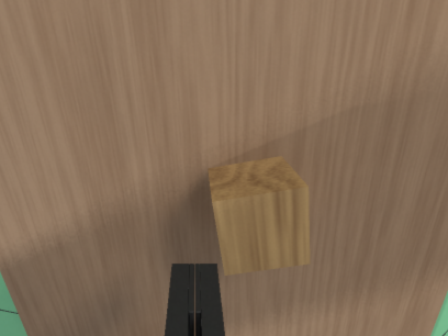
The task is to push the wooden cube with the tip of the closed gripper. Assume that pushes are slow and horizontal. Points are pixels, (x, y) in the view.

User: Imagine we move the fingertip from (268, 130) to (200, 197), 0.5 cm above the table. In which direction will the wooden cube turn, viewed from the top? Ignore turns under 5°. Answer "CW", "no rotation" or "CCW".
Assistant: CCW
